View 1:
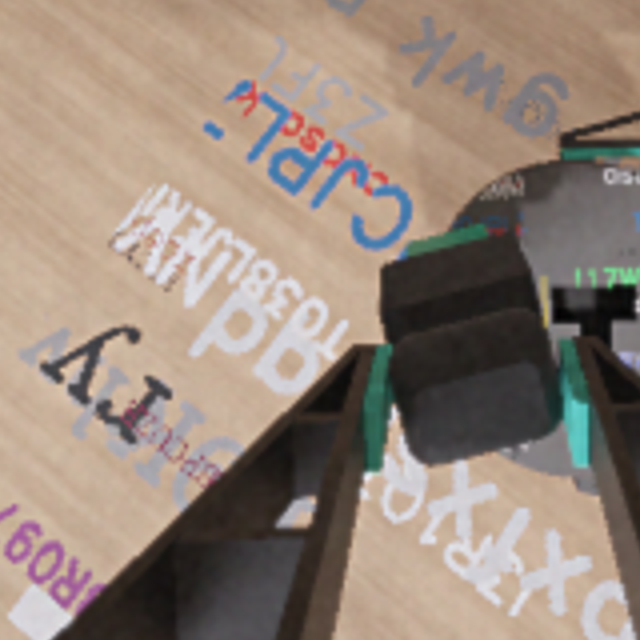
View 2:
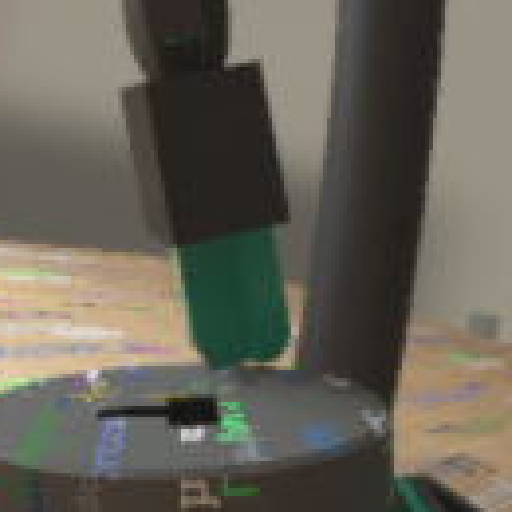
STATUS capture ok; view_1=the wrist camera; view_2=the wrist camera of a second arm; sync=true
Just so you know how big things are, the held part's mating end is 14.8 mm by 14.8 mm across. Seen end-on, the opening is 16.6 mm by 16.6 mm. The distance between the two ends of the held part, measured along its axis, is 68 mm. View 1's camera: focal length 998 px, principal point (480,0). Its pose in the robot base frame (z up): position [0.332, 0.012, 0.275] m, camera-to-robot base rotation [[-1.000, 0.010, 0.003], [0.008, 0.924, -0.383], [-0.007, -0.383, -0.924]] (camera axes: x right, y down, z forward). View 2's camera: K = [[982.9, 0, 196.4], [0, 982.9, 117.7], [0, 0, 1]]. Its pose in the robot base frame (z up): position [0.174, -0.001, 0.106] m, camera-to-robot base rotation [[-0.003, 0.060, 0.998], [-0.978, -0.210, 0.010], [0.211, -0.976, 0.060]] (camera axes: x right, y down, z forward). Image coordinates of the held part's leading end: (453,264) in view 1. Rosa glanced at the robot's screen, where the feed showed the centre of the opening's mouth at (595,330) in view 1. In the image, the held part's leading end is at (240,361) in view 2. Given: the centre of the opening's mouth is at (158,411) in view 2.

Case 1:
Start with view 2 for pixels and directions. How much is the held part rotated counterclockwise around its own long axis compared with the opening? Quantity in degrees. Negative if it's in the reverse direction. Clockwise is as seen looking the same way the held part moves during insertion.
12

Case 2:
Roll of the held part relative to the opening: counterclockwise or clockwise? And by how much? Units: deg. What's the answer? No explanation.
counterclockwise, 12 deg

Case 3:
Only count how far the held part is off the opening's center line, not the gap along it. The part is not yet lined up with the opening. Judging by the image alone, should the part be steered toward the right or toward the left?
Toward the left

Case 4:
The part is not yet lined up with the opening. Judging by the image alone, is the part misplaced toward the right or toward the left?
Toward the right

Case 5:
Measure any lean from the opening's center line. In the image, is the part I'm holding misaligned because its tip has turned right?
Yes

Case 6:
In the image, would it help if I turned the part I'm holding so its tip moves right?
No

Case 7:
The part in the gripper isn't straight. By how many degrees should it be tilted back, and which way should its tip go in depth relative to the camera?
4°, tip toward the camera

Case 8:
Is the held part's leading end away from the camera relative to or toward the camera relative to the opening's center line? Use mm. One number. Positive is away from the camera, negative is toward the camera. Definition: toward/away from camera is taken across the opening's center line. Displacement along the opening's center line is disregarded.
27

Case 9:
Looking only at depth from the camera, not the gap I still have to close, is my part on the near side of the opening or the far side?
It's on the far side.
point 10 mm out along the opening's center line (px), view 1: (602,339)
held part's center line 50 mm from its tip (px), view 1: (471,360)
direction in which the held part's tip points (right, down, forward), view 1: [-0.08, -0.01, 1.00]
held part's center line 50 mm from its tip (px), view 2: (183,62)
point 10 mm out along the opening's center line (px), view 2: (156,337)
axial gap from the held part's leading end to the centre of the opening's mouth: 1 mm
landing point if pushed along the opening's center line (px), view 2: (240,368)
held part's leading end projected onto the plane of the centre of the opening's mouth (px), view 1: (453,264)

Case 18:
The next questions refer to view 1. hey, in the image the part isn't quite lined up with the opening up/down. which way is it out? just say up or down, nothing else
up
